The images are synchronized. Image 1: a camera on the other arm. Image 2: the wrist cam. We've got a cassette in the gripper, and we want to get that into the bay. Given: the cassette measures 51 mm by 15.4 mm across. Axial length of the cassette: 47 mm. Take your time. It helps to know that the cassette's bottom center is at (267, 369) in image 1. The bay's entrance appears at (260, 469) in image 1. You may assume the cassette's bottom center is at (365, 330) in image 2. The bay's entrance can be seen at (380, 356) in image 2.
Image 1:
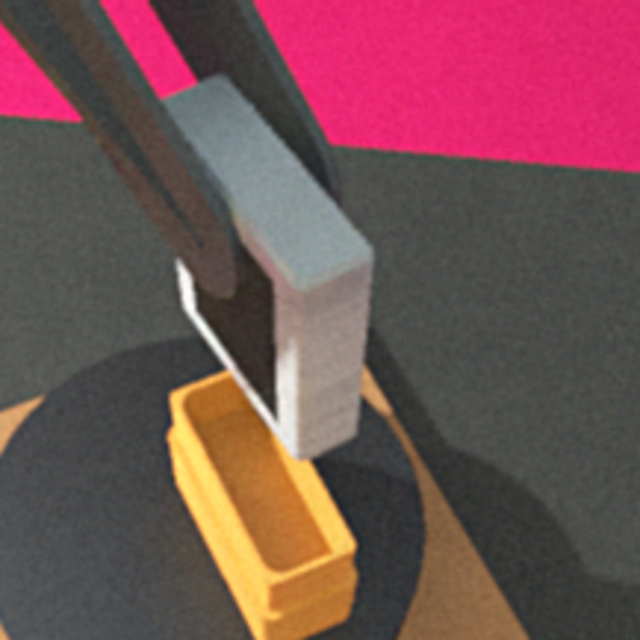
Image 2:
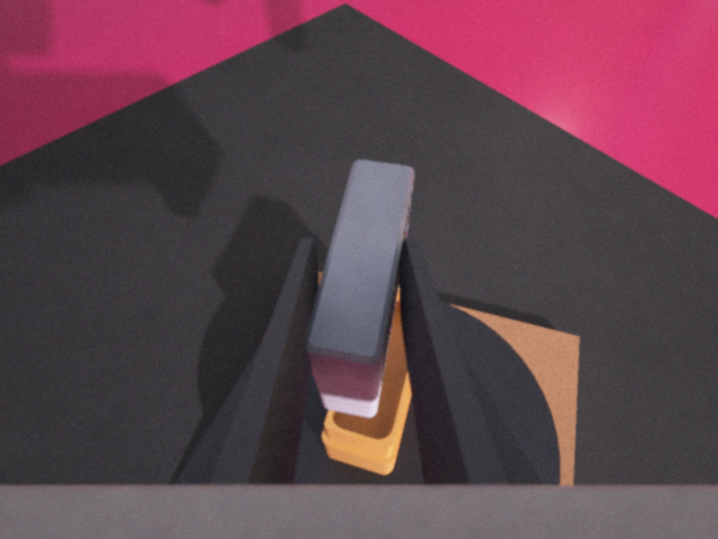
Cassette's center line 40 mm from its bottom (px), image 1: (261, 209)
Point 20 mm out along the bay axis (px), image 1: (260, 419)
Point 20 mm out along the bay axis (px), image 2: (382, 332)
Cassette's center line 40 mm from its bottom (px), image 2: (365, 263)
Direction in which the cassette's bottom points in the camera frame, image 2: [0.01, 0.50, 0.86]
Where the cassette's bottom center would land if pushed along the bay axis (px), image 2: (365, 365)
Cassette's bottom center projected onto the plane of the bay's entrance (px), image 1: (267, 446)

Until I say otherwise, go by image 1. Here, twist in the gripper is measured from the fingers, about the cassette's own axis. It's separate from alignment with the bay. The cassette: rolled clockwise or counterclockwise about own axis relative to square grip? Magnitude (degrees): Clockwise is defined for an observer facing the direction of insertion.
Clockwise, 11 deg

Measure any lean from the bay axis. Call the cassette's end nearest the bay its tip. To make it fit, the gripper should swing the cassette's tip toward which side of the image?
Left

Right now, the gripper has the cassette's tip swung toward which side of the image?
Right

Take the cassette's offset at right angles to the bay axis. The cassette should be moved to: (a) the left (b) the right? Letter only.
a

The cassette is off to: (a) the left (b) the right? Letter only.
b

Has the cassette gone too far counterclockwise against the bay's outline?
Yes

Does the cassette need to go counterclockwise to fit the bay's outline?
No

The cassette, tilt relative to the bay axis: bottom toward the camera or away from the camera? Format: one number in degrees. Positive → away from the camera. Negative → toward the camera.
-3

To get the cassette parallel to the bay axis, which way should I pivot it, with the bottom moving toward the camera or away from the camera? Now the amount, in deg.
Away, 3 deg

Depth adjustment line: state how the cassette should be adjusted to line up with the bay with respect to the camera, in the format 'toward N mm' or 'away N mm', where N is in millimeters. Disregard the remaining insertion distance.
toward 6 mm
